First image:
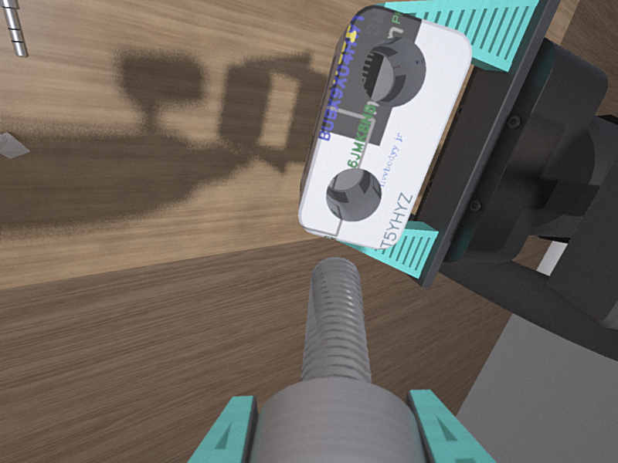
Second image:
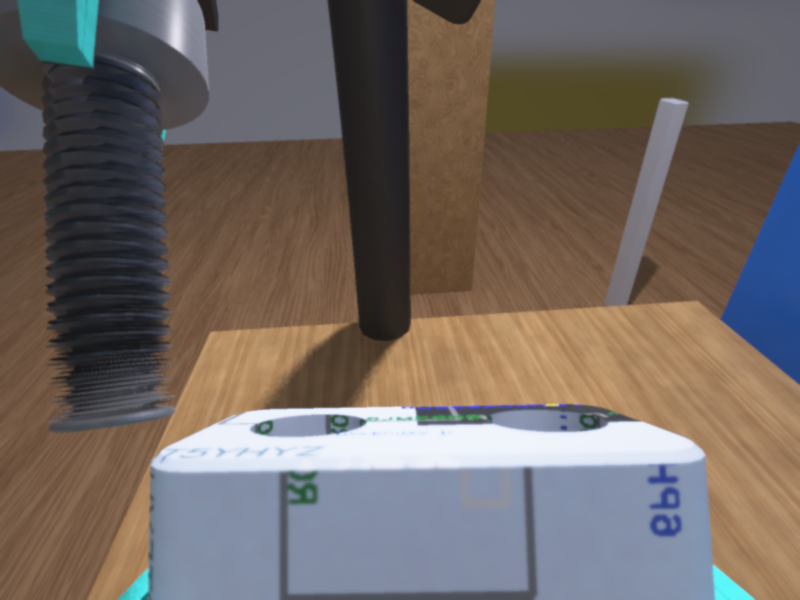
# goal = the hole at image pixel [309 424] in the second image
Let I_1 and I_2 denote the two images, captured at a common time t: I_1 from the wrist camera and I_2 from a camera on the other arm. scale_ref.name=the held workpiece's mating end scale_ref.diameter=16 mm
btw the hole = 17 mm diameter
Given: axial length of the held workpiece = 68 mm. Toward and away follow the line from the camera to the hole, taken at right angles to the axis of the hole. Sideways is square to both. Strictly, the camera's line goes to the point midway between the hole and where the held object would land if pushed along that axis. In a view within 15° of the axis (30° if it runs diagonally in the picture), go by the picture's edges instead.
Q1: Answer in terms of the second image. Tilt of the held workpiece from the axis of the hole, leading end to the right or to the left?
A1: Right

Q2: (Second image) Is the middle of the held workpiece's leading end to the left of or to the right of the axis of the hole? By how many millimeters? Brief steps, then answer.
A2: Leading end at [116, 422], hole at [309, 424]
Gap along the axis ≈ 1.2 mm
Pushed straight in, it lands at [116, 431]
Its miss has a component of 194.7 px to the left
Scale that way ≈ 7.46 px/mm
Offset = 194.7 / 7.46 = 26.1 mm
Answer: Left, 26.1 mm

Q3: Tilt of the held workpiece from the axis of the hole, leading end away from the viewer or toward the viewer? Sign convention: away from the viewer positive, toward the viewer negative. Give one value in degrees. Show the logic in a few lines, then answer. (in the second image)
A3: Leading end at [116, 422]
50 mm back along its center line: [105, 100]
If it were straight, that would be at [125, 88]
The difference has a component of 14.5 px away from the viewer
At about 3.51 px/mm, that's 14.5 / 3.51 = 4.1 mm
Its rear end leans asin(4.1 / 50) = 5° that way, so its leading end points toward the viewer
Answer: -5
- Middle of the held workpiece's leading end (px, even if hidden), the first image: [335, 276]
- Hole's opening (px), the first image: [353, 195]
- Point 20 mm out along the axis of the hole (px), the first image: [364, 218]
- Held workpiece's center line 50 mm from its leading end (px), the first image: [336, 418]
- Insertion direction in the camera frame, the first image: [-0.01, -0.38, 0.92]
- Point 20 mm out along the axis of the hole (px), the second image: [309, 289]
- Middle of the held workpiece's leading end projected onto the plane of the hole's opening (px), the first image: [335, 274]

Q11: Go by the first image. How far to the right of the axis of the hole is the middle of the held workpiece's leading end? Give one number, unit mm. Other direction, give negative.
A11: -11.9

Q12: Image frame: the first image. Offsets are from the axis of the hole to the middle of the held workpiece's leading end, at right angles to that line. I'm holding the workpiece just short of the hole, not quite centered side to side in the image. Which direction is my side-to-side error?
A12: Leftward.
